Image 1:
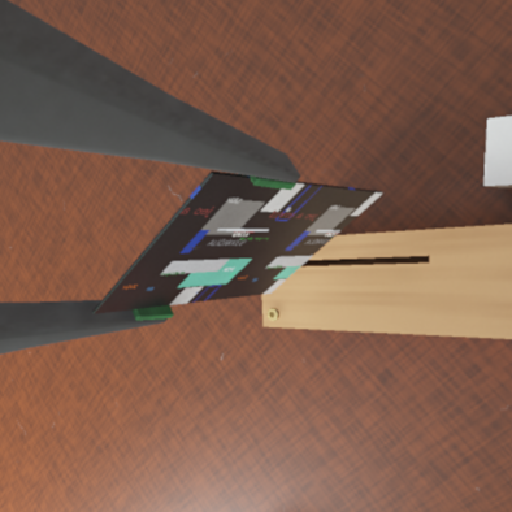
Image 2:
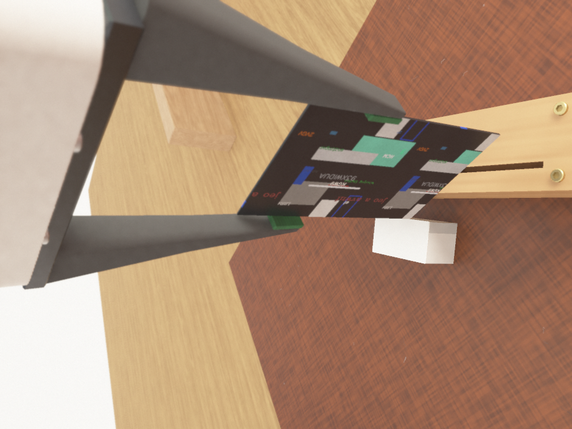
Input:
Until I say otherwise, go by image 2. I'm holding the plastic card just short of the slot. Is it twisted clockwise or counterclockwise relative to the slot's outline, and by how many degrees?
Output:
Counterclockwise, 36.6 degrees.

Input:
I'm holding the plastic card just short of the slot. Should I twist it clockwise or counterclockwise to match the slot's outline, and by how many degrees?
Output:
Clockwise, 36.6 degrees.

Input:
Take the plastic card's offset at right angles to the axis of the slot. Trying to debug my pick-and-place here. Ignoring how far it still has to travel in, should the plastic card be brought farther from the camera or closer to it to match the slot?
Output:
Farther

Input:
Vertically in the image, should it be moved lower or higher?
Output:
Higher
